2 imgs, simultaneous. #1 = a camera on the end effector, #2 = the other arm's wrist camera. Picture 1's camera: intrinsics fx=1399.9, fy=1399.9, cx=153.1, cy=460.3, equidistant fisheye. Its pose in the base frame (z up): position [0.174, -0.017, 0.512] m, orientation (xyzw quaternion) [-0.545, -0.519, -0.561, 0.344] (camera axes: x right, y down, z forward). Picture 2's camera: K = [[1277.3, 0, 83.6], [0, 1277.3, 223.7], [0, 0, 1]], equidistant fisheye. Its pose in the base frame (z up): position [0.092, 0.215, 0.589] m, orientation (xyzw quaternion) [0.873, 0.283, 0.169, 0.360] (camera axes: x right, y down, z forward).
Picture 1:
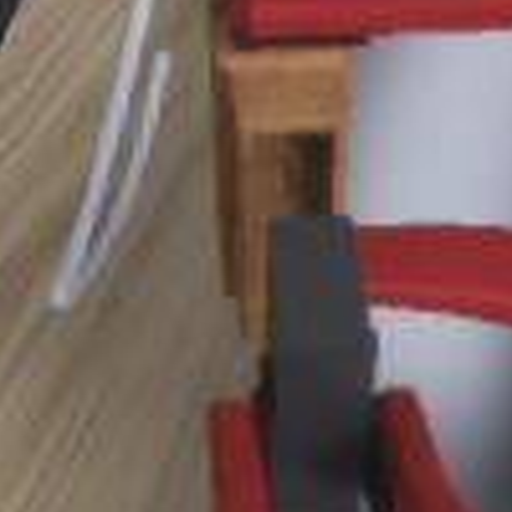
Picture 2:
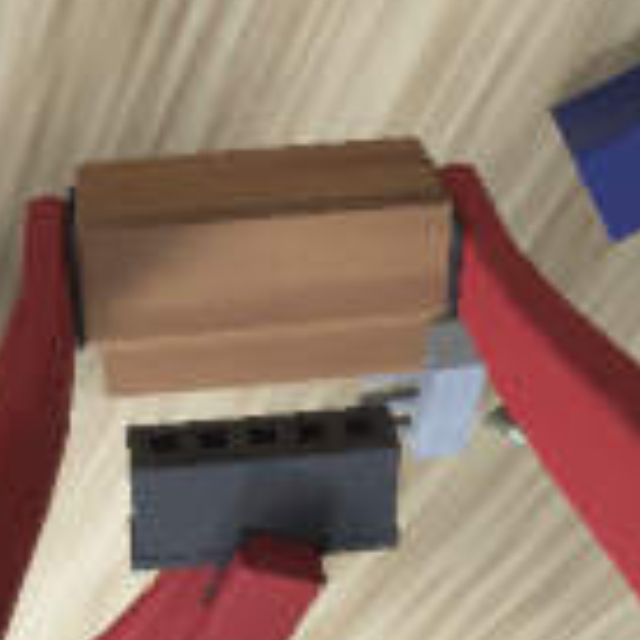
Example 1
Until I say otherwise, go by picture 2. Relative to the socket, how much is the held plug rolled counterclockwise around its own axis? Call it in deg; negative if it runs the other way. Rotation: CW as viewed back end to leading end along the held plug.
0
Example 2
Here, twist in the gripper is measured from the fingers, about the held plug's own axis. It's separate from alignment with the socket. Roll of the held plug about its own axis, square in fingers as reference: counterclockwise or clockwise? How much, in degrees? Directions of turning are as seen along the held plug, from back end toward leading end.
0°
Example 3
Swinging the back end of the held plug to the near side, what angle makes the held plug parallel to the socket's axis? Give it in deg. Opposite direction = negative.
0
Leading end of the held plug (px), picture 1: [303, 320]
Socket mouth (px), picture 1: [291, 239]
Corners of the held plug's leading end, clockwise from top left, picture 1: [264, 217], [350, 211], [336, 407], [264, 412]
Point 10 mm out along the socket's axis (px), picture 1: [302, 307]
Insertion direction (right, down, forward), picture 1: [-0.05, -0.83, 0.56]
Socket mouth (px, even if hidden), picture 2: [261, 357]
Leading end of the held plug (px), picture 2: [262, 435]
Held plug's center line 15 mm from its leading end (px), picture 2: [262, 524]
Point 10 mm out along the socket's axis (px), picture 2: [262, 423]
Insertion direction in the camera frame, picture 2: [-0.09, -0.86, -0.50]
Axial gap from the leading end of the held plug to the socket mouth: 11.9 mm
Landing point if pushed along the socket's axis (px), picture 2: [261, 357]
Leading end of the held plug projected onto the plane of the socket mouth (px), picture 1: [291, 239]
